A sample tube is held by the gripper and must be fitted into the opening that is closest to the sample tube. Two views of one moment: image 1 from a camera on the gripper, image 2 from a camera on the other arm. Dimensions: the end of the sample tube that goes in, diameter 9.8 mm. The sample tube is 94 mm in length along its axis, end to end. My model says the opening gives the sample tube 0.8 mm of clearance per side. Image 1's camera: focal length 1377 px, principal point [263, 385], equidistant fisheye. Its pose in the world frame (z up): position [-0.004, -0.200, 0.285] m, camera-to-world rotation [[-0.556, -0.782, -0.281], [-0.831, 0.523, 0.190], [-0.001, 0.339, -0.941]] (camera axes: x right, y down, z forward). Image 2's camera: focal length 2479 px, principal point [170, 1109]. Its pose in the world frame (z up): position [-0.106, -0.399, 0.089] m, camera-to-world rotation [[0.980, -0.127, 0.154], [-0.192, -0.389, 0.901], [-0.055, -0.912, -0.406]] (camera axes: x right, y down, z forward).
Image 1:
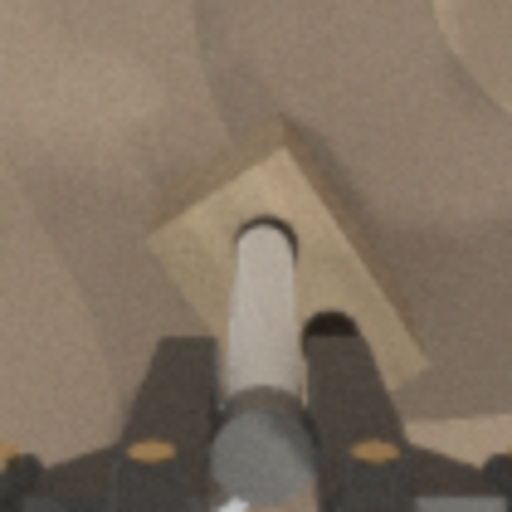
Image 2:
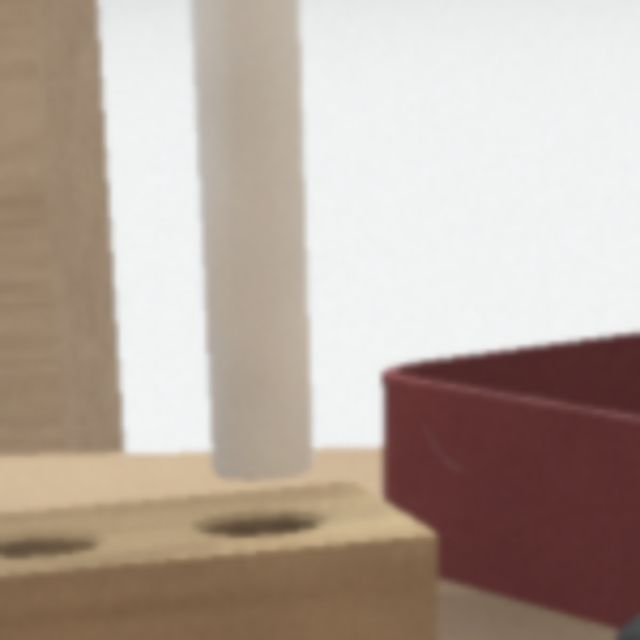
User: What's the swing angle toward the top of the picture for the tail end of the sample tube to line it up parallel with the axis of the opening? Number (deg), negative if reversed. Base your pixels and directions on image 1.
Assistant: 0
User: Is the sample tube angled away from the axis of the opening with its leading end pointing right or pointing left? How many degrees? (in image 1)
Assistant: 0°
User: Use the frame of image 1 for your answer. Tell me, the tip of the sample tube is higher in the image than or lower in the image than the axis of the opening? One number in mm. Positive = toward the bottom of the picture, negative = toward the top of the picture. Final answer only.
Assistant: -0.3
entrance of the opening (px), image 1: [266, 247]
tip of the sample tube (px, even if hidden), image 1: [263, 252]
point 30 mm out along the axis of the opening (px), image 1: [267, 293]
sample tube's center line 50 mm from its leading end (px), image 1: [263, 339]
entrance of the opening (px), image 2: [259, 523]
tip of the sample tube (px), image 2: [263, 472]
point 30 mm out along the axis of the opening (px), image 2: [246, 187]
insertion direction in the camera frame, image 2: [0.05, 0.91, 0.41]
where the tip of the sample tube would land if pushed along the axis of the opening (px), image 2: [265, 521]
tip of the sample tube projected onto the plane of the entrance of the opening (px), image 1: [263, 246]
